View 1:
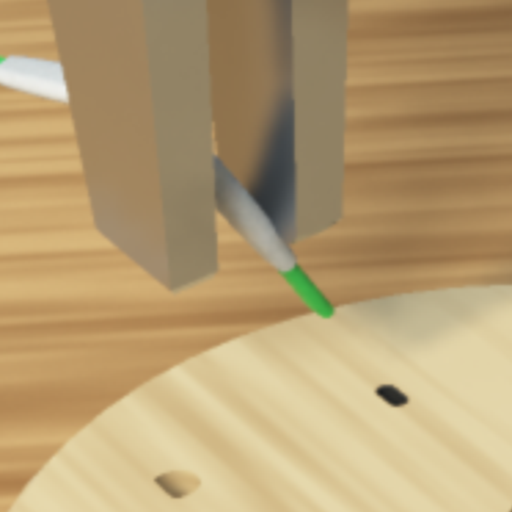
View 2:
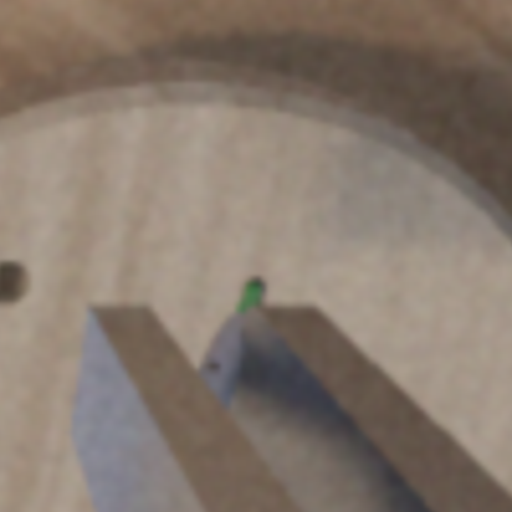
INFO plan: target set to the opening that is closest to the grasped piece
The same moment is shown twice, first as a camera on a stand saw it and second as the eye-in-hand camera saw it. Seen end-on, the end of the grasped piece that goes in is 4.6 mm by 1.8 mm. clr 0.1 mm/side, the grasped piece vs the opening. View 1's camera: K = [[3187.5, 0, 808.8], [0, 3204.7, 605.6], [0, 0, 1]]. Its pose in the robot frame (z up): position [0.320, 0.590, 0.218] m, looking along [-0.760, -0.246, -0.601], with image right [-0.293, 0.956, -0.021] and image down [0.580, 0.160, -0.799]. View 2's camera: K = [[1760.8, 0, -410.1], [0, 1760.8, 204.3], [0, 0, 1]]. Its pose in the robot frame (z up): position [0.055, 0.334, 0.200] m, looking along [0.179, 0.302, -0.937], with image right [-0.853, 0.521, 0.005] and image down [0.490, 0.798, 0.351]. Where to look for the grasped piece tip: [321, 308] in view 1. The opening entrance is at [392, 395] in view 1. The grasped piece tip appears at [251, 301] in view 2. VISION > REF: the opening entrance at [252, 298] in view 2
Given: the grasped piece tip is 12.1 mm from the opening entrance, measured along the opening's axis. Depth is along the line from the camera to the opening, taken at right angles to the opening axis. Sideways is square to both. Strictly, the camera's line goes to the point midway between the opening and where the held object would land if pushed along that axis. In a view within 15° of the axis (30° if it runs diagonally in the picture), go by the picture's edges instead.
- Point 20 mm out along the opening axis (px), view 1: [374, 249]
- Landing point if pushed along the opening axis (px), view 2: [214, 259]
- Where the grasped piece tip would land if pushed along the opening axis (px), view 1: [333, 395]
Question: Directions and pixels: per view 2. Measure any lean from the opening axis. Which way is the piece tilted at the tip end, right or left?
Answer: Right
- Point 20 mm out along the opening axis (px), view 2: [320, 373]
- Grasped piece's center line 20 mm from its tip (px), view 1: [235, 205]
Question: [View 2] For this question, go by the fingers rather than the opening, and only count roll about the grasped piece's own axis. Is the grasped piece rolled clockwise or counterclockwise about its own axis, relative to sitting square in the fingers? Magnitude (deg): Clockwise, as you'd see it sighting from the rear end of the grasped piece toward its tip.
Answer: Hard to tell from this view: probably between 21° clockwise and 8° counterclockwise. I'd look again from closer, or from another side.
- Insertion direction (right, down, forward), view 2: [-0.01, -0.35, 0.94]
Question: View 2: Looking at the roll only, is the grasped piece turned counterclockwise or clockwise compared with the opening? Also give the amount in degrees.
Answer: Can't tell exactly from this view: probably between 5° clockwise and 24° counterclockwise. A closer look or another angle would help.
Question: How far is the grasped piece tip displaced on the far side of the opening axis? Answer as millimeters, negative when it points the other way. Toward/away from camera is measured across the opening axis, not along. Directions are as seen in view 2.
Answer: -7.0
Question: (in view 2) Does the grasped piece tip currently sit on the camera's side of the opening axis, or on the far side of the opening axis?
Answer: Camera's side
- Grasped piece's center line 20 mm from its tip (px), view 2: [218, 377]
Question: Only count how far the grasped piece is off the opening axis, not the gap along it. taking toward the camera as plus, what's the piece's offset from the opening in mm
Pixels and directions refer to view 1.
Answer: -1.5 mm
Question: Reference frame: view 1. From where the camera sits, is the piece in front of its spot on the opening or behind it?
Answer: behind
